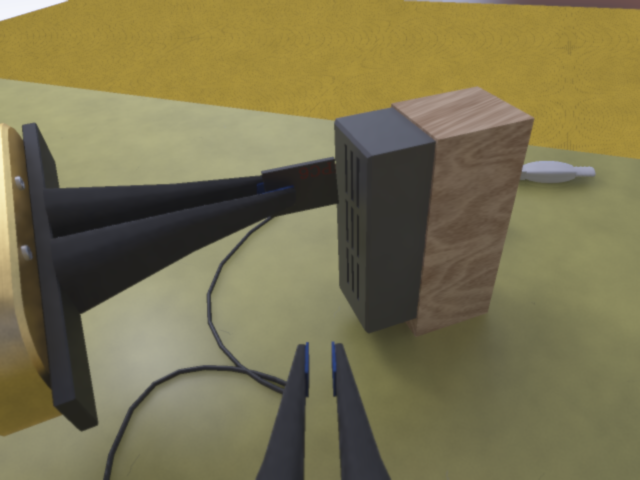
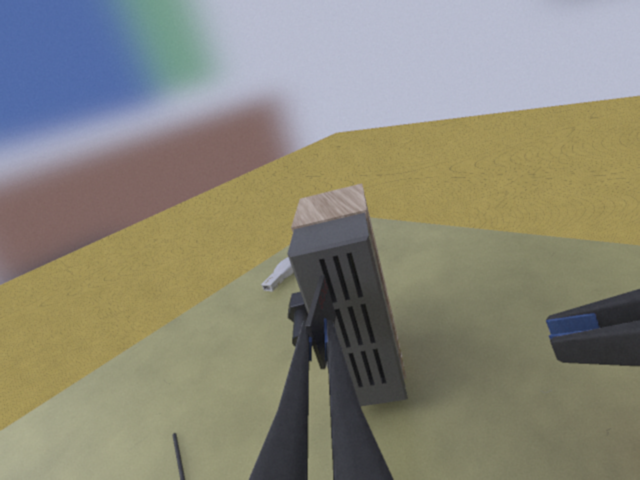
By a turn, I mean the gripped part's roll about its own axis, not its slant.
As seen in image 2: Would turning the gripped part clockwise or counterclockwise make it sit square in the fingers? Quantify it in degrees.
13.6 degrees clockwise
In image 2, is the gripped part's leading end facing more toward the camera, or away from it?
Away
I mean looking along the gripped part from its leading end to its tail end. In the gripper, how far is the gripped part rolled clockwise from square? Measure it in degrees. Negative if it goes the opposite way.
13.6
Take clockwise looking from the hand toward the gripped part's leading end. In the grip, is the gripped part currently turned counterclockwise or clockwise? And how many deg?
13.6 degrees counterclockwise
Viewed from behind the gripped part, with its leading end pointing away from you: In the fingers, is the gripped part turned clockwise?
No
